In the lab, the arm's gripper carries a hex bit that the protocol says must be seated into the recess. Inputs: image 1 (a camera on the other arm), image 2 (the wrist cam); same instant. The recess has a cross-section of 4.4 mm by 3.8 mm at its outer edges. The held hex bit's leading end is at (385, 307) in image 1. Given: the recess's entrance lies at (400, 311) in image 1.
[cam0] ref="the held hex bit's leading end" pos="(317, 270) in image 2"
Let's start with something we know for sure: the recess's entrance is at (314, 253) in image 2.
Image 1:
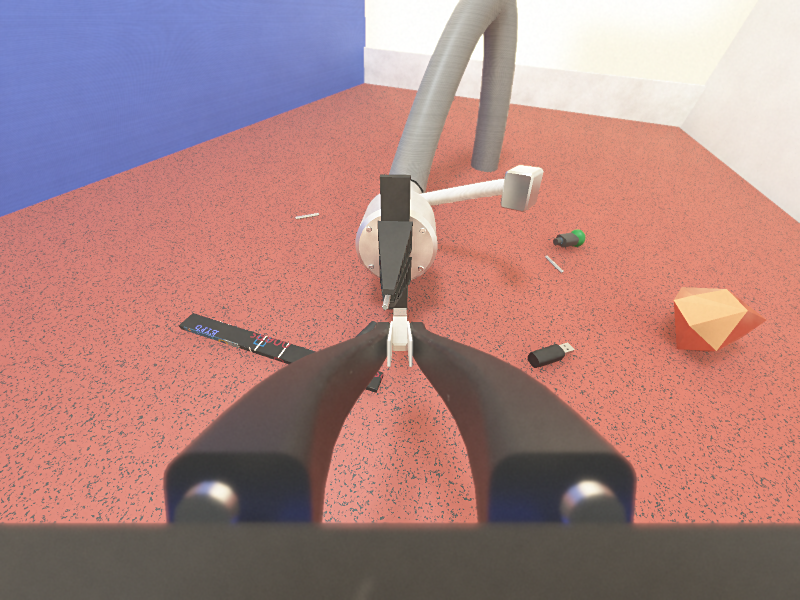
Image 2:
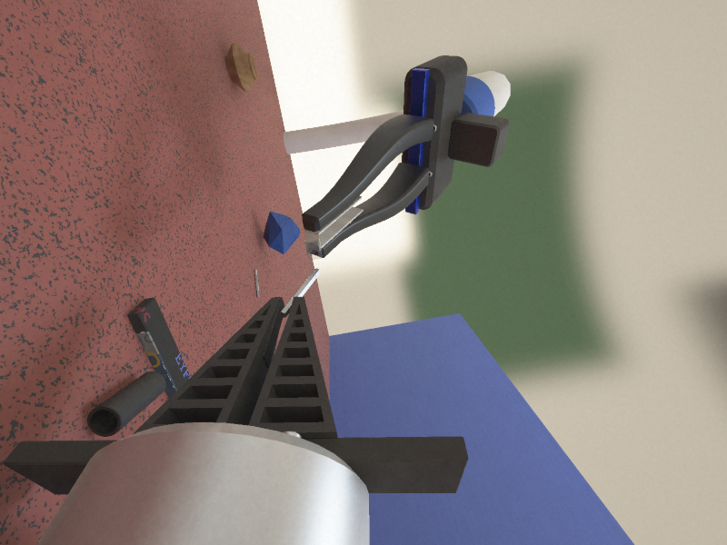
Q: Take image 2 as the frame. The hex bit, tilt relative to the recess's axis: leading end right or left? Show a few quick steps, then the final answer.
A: Leading end at (317, 270)
30 mm back along its center line: (283, 313)
If it were straight, that would be at (322, 316)
The difference has a component of 39.0 px left
At about 2.44 px/mm, that's 39.0 / 2.44 = 16.0 mm
Its rear end leans asin(16.0 / 30) = 32° that way, so its leading end points right
=> right
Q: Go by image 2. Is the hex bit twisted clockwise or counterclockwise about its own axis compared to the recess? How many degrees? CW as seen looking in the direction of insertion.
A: Can't tell exactly from this view: probably between 9° clockwise and 27° counterclockwise. I'd look again from closer, or from another side.
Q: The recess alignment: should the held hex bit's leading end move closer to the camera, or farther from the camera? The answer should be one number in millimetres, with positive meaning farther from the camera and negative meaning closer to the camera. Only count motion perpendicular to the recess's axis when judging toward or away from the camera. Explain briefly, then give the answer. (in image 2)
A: Image 2: leading end at (317, 270), recess at (314, 253)
Image 1: leading end at (385, 307), recess at (400, 311)
Let g be the gap along the axis, d the offset away from image 2's camera, and s the offset to the right in image 2
s ≈ 0.9 mm
In image 2 it looks 8.3 mm out along the axis: 0.6 g + 0.8 d = 8.3
In image 1 it looks 2.5 mm out along the axis: 0.76 g - 0.04 d + 0.65 s = 2.5
Solving: g = 2.9 mm, d = 8.2 mm
=> -8.2
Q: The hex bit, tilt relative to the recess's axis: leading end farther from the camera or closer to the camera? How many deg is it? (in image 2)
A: 1° closer
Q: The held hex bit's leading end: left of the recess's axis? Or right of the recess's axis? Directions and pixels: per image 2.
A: right
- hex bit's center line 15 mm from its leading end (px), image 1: (386, 300)
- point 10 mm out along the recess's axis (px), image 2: (315, 267)
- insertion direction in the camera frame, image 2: [-0.17, -0.64, 0.75]
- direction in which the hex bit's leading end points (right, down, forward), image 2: [0.38, -0.61, 0.70]
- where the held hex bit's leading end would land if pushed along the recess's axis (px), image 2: (317, 266)
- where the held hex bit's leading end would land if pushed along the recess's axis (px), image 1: (385, 311)
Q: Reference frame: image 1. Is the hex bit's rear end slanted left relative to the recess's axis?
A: no
